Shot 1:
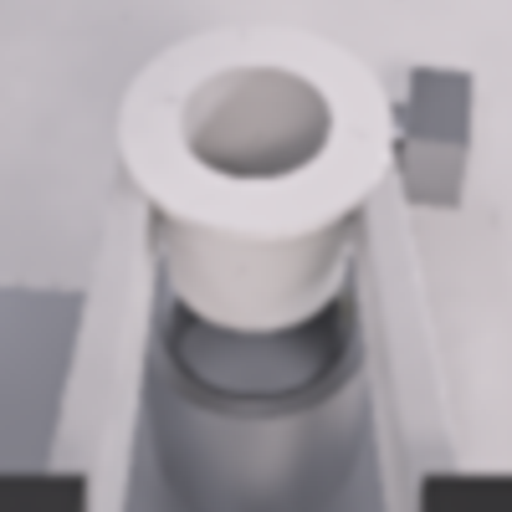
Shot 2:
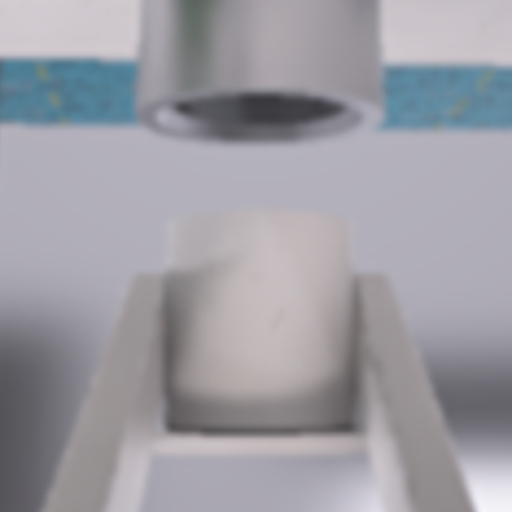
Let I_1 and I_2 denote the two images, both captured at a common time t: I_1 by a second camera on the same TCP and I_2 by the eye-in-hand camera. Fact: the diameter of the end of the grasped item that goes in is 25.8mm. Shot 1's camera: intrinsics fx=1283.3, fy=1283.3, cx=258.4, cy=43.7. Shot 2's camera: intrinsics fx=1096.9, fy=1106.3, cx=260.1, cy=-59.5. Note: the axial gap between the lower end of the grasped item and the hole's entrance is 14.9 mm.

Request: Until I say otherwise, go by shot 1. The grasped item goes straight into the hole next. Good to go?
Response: Yes. It's lined up and straight, so push it straight in.
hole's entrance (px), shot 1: [256, 311]
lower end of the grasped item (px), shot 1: [256, 252]
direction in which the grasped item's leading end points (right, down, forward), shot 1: [0.00, 0.71, 0.71]
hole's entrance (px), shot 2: [260, 119]
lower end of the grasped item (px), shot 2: [260, 224]
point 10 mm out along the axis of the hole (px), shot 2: [260, 189]
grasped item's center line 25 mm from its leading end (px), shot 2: [260, 420]
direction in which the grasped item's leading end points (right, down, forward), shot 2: [0.00, -0.92, 0.38]
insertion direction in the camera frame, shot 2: [0.00, -0.92, 0.38]
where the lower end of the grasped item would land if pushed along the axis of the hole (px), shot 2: [260, 119]
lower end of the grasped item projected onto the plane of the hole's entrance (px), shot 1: [256, 311]
